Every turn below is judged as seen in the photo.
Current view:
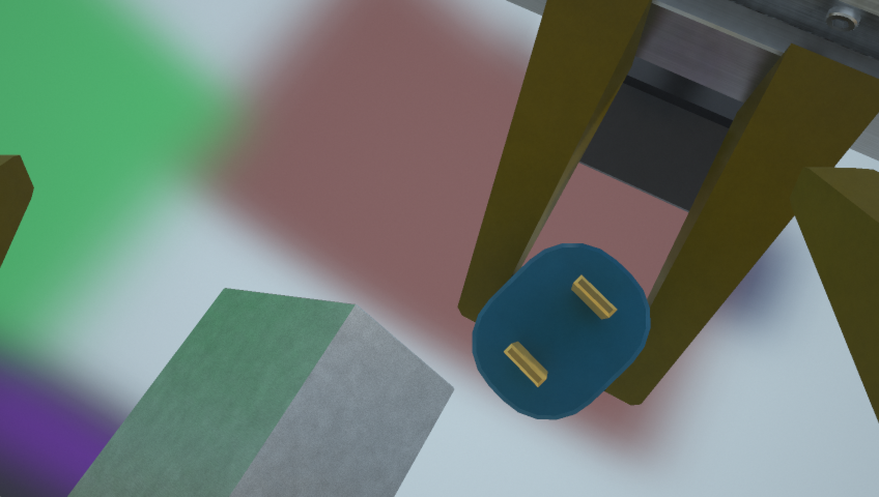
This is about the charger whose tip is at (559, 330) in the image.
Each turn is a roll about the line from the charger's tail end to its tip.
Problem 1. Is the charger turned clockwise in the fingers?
yes
